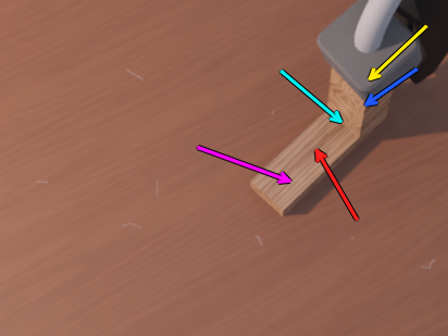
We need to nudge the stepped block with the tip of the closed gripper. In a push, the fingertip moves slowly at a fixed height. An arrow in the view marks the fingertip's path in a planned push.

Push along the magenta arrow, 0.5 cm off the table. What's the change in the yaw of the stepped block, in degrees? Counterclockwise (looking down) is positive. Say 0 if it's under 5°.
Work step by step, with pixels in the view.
The push goes from (198, 147) to (288, 180).
In the view, it goes mostly right.
The center of mass is at (344, 112). Projected to the push's height, it's at (342, 127).
The push's line passes below the center of mass.
Pushing right, below the center of mass, turns it counterclockwise.
Answer: 25
